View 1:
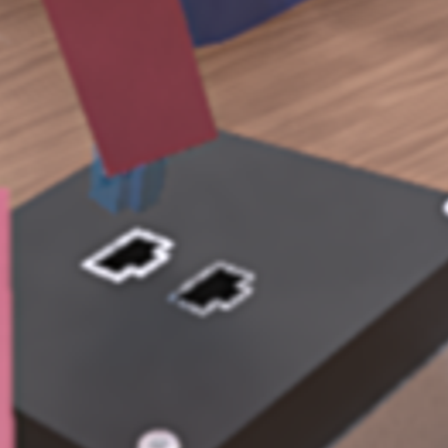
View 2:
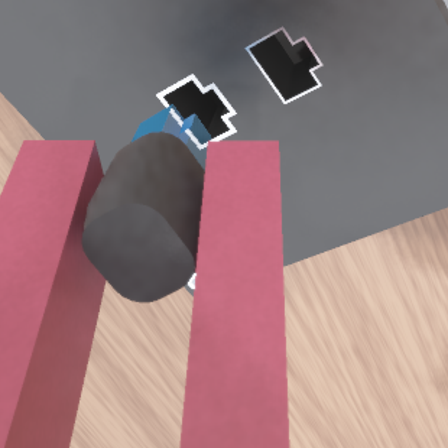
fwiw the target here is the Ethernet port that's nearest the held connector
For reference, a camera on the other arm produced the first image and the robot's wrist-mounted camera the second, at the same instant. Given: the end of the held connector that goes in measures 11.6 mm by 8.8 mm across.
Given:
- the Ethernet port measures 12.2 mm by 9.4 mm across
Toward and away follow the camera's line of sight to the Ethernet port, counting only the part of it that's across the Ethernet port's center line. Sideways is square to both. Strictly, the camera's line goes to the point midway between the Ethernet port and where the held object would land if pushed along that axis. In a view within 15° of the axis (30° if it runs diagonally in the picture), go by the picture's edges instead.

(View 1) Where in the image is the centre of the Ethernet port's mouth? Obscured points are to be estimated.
[127, 254]
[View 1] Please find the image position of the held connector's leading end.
[126, 194]
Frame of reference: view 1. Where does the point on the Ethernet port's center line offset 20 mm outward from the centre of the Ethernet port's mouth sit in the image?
[111, 155]
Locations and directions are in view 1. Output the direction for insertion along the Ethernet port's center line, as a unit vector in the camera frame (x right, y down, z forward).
[0.19, 0.87, 0.46]
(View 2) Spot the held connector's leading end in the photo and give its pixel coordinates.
[176, 140]
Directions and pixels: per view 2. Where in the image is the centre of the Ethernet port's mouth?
[196, 113]
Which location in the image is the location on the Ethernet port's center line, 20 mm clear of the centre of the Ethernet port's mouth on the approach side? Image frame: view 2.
[166, 177]
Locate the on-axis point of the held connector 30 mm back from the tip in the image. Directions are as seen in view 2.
[145, 234]
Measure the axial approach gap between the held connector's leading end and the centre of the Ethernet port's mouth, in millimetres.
12 mm
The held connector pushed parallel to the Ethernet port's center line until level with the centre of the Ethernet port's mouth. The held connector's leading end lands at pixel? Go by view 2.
[193, 105]
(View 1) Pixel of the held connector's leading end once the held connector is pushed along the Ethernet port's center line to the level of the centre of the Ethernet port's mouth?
[135, 251]
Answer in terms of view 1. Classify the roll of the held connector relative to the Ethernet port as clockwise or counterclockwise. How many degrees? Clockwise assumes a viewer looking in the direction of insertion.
Clockwise, 2°
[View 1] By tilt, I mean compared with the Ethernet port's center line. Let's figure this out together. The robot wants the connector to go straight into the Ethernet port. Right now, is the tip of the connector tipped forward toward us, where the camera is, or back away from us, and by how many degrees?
Back away from us, 8 degrees.
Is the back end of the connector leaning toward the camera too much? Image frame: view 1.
Yes
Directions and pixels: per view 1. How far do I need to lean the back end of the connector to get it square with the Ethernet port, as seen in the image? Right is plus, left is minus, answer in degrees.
-12°
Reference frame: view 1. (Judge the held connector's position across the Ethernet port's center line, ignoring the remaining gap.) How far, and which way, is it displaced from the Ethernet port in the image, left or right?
1 mm right
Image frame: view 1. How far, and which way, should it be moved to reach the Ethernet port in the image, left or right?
1 mm left
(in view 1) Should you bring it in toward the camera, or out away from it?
In toward the camera
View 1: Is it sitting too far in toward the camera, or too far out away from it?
Too far out away from it
